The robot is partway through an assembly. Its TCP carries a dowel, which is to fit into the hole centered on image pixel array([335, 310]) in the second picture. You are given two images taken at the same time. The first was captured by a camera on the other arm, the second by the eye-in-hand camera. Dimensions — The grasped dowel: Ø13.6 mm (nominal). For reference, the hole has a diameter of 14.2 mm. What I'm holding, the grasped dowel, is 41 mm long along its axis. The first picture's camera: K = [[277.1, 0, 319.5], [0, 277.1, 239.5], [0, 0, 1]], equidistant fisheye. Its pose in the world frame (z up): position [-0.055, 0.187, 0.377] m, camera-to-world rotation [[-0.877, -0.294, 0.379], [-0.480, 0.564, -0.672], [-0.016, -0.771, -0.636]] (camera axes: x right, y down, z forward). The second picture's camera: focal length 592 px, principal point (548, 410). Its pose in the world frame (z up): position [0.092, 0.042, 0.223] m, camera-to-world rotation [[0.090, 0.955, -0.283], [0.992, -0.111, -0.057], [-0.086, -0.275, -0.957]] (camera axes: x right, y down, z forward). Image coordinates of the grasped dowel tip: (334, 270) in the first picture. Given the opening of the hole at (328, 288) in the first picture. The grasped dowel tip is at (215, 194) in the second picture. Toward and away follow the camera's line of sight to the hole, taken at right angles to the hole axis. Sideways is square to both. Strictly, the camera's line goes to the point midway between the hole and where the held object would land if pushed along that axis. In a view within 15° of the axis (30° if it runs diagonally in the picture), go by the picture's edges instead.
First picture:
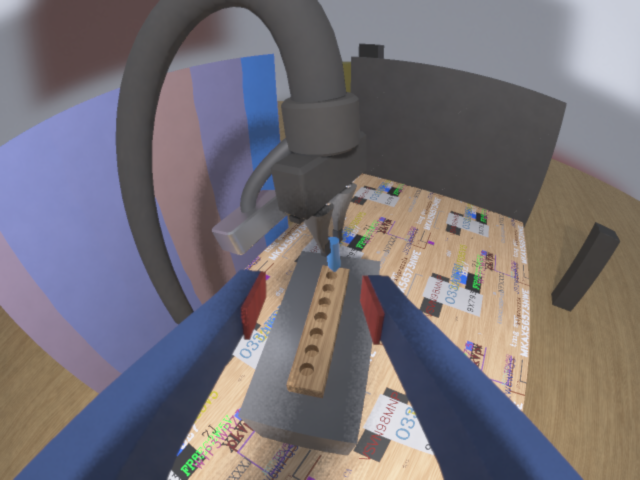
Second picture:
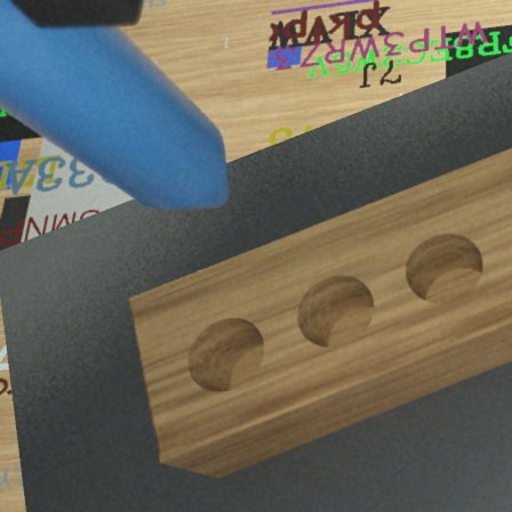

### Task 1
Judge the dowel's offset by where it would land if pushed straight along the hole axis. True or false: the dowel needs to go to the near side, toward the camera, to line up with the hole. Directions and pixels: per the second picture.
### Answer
True
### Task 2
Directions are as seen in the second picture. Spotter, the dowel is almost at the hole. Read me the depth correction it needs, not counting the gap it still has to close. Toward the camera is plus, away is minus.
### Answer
+7.3 mm
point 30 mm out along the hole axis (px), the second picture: (236, 210)
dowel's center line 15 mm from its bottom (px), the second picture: (130, 123)
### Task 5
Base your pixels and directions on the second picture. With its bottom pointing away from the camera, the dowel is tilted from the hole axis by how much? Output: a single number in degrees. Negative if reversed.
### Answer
4
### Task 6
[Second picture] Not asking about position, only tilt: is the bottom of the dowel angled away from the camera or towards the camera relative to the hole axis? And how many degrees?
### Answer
4 degrees away
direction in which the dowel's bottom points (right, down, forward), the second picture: [0.09, 0.18, 0.98]
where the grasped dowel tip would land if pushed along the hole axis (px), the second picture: (308, 287)
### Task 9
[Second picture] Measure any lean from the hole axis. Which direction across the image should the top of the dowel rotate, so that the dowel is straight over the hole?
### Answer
Right
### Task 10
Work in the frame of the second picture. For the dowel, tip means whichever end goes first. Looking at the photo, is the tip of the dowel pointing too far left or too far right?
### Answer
It's pointing too far right.
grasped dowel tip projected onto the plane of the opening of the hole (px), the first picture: (334, 286)
